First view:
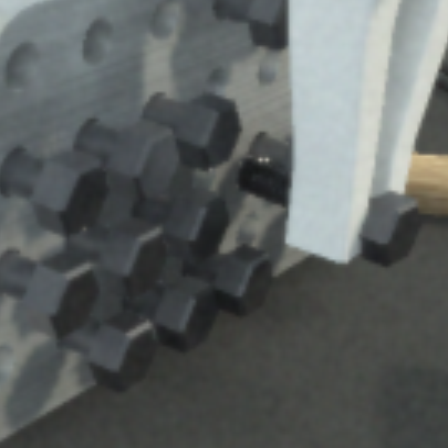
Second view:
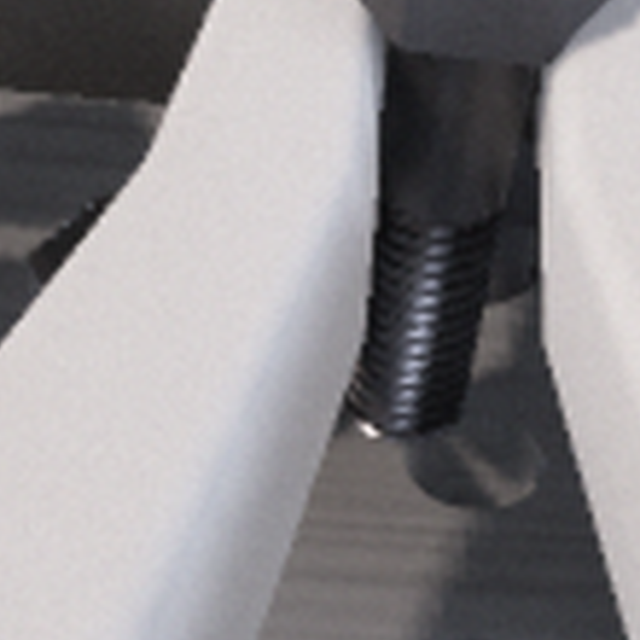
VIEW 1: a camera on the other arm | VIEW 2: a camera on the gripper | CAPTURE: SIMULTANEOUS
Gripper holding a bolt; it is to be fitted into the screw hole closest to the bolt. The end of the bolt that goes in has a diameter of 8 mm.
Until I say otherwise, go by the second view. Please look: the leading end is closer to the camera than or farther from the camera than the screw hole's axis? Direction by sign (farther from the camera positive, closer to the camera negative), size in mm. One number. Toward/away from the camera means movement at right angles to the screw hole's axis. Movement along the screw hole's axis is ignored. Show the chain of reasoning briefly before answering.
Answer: The second view: leading end at (400, 401), screw hole at (473, 457)
The first view: leading end at (246, 172), screw hole at (204, 177)
Let g be the gap along the axis, d the offset away from the second view's camera, and s the offset to the right in the second view
s ≈ -5.0 mm
In the second view it looks 3.0 mm out along the axis: 0.67 g + 0.75 d + 0.02 s = 3.0
In the first view it looks -3.8 mm across the axis (down is positive): 0.92 d + 0.39 s = -3.8
Solving: g = 6.9 mm, d = -2.0 mm
Final answer: -2.0
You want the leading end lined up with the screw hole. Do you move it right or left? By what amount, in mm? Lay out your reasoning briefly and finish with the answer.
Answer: Leading end at (400, 401), screw hole at (473, 457)
Gap along the axis ≈ 6.9 mm
Pushed straight in, it lands at (394, 473)
Its miss has a component of 77.2 px left
Scale that way ≈ 15.5 px/mm
Offset = 77.2 / 15.5 = 5.0 mm
Final answer: right, 5.0 mm
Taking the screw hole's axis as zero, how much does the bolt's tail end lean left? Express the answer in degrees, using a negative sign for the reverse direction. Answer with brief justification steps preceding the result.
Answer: Leading end at (400, 401)
20 mm back along its center line: (445, 151)
If it were straight, that would be at (420, 151)
The difference has a component of 24.6 px right
At about 18.27 px/mm, that's 24.6 / 18.27 = 1.3 mm
Its tail end leans asin(1.3 / 20) = 4° that way, so its leading end points left
Final answer: -4
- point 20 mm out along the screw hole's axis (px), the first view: (288, 207)
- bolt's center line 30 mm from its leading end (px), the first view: (372, 222)
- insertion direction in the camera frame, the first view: [-0.80, -0.28, 0.53]
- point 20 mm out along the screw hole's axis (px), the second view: (501, 230)
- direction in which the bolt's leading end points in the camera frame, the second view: [-0.12, 0.86, 0.49]
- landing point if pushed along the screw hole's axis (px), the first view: (218, 162)
